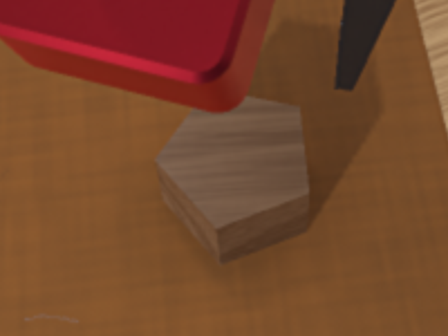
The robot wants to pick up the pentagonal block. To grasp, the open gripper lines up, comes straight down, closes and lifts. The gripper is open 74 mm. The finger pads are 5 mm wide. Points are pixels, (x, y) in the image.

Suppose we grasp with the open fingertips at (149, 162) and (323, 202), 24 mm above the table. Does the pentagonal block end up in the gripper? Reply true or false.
true
